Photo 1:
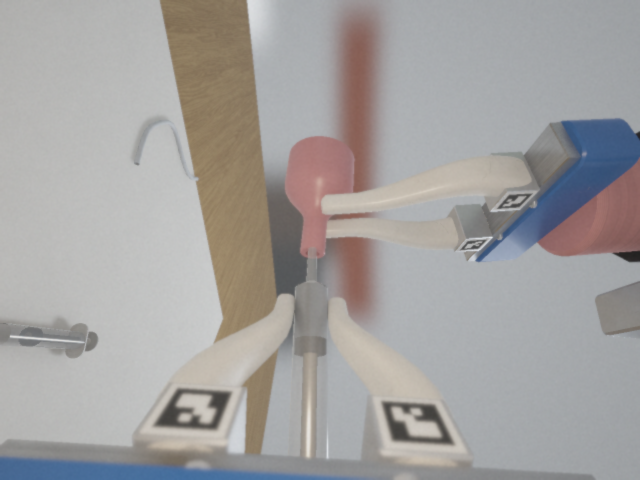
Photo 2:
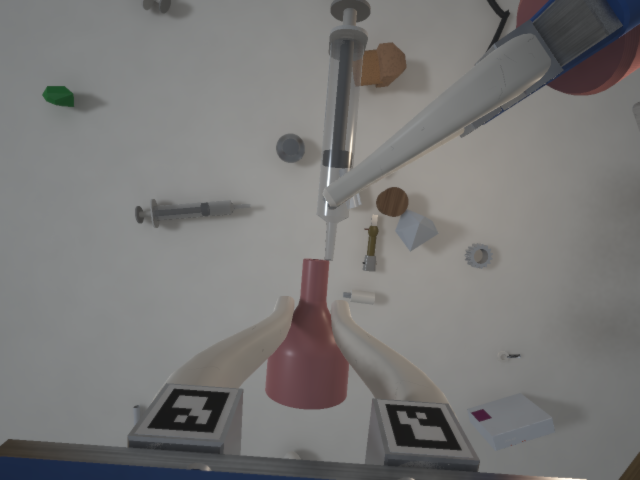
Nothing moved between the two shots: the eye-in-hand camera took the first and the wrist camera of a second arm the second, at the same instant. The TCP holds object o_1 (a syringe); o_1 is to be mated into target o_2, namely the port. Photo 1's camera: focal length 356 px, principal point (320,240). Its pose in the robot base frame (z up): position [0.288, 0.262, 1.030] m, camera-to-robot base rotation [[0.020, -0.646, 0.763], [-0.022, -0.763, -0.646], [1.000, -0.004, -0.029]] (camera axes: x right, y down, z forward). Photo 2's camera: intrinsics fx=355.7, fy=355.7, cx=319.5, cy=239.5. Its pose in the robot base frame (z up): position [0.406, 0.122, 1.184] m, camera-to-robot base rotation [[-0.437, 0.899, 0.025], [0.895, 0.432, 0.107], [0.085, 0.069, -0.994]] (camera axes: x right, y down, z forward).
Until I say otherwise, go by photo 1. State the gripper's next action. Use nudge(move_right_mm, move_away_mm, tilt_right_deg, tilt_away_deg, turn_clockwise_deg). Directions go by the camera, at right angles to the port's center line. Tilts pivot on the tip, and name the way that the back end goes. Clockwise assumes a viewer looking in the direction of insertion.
nudge(0.2, 5.8, -4, 0, 0)
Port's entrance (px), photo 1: (312,253)
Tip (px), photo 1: (312,248)
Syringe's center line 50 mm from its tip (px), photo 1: (310,355)
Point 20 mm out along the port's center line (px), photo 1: (308,291)
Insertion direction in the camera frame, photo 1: [0.08, -0.88, 0.47]
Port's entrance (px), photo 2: (316,259)
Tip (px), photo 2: (328,260)
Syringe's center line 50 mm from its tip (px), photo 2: (338,151)
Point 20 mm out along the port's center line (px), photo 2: (319,216)
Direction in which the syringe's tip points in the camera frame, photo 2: [-0.08, 0.99, 0.06]
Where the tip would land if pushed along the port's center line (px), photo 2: (328,260)
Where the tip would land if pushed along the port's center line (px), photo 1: (312,248)
